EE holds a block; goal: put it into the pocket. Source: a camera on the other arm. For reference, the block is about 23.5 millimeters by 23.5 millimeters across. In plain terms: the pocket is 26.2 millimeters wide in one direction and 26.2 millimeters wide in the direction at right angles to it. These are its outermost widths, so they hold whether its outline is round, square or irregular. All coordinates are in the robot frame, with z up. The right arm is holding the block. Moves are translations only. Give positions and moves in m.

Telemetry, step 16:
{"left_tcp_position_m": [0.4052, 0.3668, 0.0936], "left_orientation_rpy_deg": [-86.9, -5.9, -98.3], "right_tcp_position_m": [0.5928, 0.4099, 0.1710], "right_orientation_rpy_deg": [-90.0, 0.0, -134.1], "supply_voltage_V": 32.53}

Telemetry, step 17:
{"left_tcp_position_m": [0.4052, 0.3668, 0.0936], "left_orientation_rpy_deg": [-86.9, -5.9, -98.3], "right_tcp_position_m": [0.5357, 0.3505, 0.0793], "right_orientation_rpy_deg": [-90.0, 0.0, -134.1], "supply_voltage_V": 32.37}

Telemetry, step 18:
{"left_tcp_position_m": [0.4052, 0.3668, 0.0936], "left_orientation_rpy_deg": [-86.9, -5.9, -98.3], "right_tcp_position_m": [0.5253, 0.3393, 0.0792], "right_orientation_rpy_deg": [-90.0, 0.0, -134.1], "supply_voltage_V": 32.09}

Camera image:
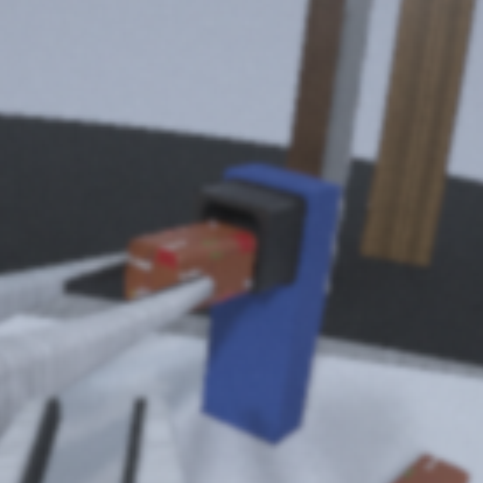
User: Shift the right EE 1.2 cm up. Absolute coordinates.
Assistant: [0.5253, 0.3393, 0.0912]
